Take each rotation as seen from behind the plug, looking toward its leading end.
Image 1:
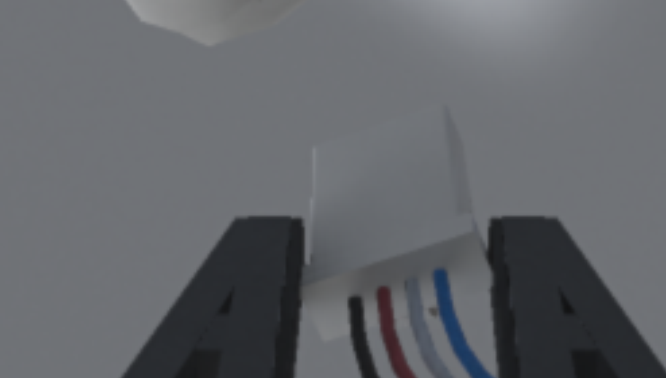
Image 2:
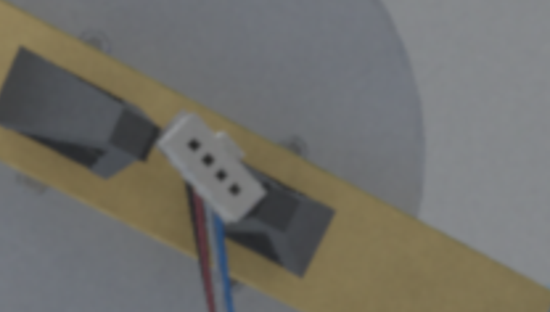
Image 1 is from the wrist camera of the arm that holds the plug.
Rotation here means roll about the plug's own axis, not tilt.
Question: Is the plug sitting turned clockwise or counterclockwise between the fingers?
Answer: Counterclockwise
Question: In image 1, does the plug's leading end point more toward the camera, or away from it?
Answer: Away
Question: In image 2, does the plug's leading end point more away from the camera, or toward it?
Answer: Toward
